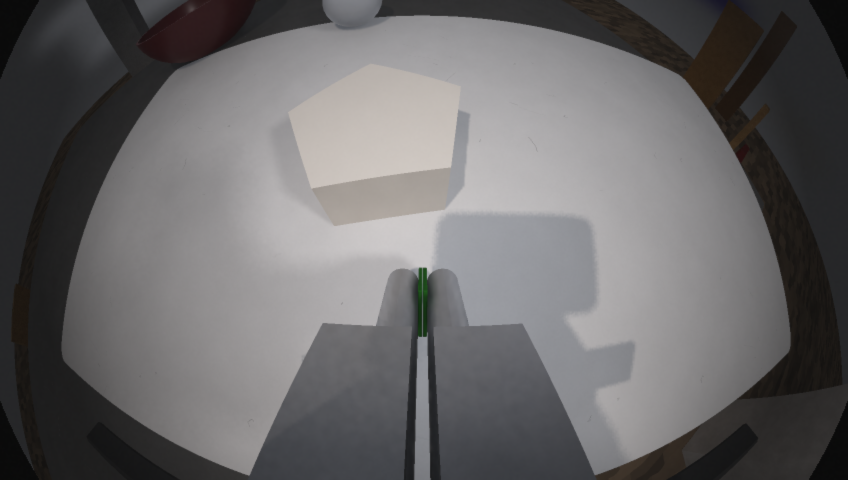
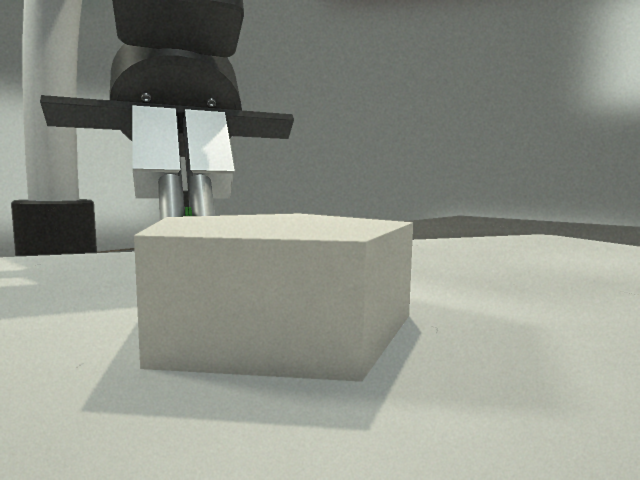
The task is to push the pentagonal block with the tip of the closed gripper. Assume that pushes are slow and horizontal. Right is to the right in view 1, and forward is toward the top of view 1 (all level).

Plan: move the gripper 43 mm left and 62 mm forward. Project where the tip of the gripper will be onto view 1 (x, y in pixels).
(333, 158)

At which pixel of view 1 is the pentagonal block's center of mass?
(378, 137)

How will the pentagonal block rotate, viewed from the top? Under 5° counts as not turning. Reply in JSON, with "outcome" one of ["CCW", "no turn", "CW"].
{"outcome": "CW"}

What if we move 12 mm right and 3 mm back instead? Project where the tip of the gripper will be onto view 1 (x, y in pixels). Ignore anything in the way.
(454, 295)
